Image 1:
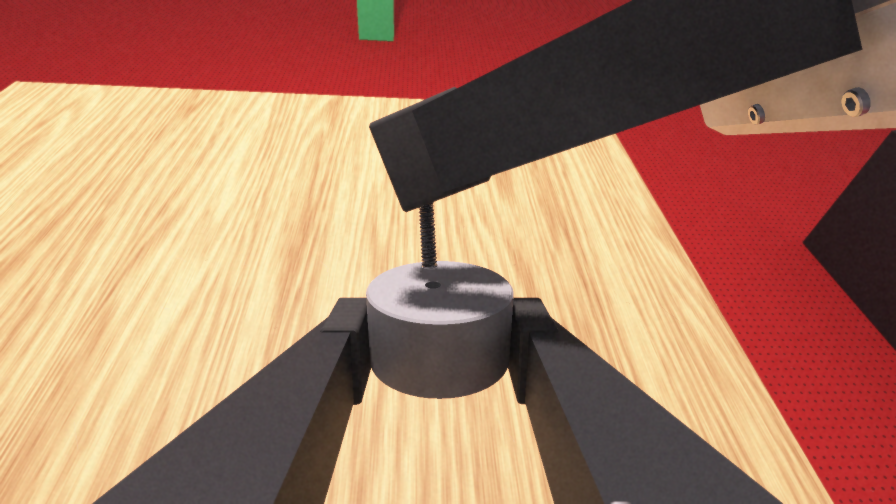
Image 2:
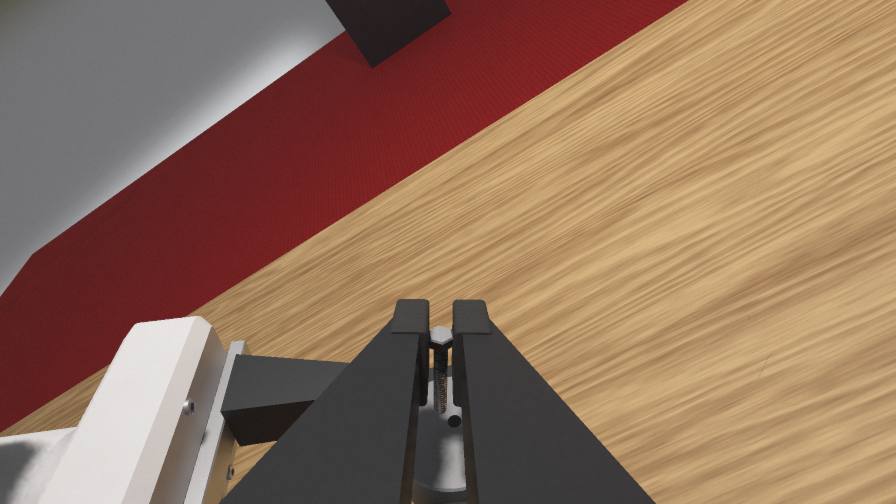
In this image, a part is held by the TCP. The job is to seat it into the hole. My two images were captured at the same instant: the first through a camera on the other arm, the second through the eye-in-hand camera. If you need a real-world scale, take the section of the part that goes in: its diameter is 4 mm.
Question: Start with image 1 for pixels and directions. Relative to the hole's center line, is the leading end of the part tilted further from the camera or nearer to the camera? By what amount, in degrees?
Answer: 8° nearer
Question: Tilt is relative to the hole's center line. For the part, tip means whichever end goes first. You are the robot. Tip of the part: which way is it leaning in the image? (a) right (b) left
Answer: a
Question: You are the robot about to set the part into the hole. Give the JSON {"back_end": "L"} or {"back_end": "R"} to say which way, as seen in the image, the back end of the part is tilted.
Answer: {"back_end": "L"}
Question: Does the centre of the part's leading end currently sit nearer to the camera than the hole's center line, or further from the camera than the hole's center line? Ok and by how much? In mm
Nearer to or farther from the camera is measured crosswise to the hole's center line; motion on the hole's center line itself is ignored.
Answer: 3.5 mm nearer
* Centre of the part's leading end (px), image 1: [429, 266]
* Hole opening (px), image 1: [433, 285]
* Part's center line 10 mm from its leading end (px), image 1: [427, 227]
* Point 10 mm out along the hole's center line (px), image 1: [432, 248]
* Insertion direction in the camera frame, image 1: [-0.01, 0.94, 0.34]
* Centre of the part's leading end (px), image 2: [440, 408]
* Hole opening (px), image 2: [454, 421]
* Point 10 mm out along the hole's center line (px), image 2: [450, 401]
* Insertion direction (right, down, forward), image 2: [0.11, 0.78, 0.62]
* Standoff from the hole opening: 6.5 mm
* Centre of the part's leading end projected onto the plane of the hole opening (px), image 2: [442, 421]
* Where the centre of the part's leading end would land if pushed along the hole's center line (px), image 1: [429, 290]
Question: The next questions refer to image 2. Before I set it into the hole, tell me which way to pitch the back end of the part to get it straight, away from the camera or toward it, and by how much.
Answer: Toward the camera by 3°
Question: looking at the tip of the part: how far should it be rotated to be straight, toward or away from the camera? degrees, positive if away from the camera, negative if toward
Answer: +3°
